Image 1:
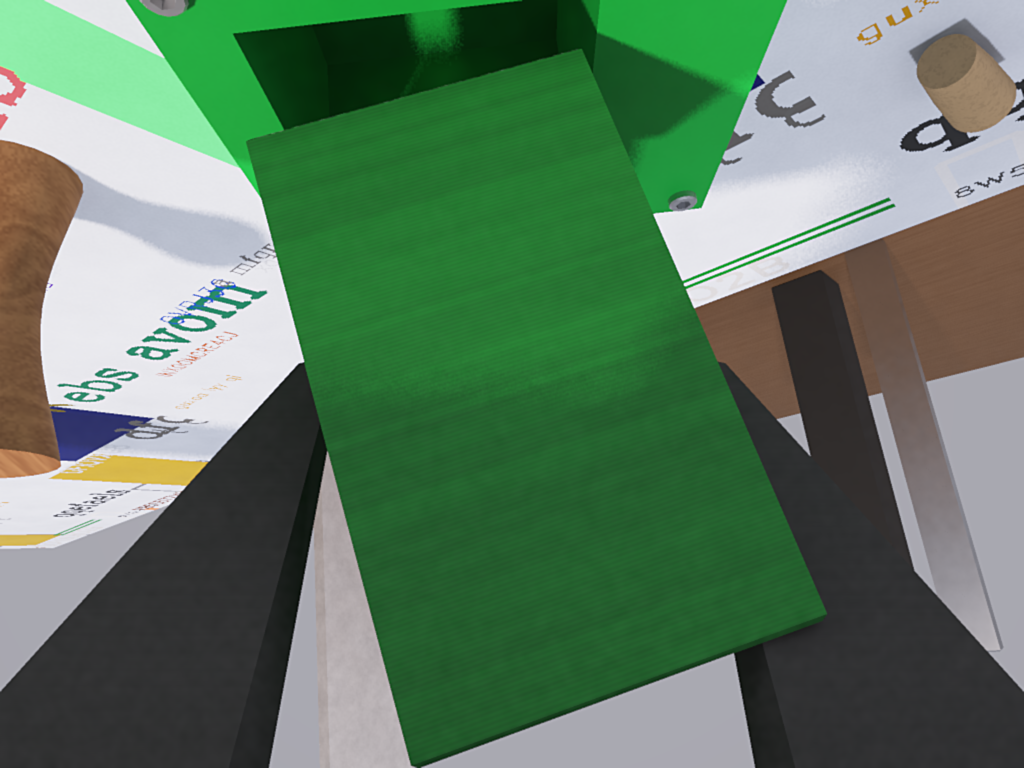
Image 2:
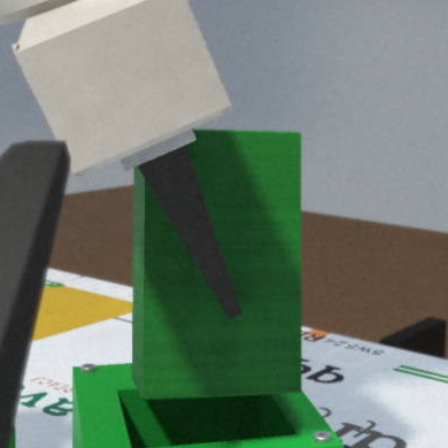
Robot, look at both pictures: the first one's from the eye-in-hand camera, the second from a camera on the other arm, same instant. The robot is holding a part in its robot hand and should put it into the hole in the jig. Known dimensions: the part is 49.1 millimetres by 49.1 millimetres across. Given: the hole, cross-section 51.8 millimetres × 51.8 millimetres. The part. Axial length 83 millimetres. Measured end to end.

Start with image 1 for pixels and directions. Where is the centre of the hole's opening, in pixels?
x=440, y=129
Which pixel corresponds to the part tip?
x=433, y=185
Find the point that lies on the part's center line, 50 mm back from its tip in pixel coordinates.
x=526, y=456
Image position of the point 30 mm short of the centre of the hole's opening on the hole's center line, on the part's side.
x=455, y=286
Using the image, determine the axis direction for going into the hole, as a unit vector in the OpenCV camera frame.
[-0.11, -0.95, 0.29]
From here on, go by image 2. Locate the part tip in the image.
x=212, y=386
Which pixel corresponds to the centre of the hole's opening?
x=202, y=411
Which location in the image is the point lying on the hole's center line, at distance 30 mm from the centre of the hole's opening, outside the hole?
x=204, y=324
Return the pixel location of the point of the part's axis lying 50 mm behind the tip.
x=212, y=235
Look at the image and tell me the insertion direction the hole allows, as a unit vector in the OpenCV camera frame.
[-0.04, 0.99, 0.13]
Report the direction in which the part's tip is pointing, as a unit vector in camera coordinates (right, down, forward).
[0.01, 1.00, -0.08]
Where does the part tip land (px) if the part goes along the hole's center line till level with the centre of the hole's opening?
x=211, y=413
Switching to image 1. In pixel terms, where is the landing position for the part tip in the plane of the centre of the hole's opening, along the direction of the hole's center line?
x=429, y=139
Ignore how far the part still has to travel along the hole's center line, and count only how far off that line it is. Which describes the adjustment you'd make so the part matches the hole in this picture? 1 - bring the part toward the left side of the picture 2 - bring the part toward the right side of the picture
2
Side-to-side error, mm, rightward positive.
-2.1 mm
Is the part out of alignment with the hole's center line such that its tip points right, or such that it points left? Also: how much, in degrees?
left, 12 degrees
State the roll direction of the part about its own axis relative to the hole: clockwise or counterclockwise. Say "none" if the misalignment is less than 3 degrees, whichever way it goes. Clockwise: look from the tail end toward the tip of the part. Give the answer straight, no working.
none
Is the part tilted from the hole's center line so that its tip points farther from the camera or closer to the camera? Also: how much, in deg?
0 degrees
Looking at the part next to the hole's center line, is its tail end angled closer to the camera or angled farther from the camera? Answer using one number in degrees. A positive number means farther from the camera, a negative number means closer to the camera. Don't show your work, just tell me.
0
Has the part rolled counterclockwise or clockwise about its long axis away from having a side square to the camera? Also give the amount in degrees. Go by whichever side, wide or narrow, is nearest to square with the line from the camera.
clockwise, 5 degrees
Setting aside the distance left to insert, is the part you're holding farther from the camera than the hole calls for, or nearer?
Farther
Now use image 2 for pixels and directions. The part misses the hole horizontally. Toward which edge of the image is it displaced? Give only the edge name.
right
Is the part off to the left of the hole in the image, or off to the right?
It's off to the right.
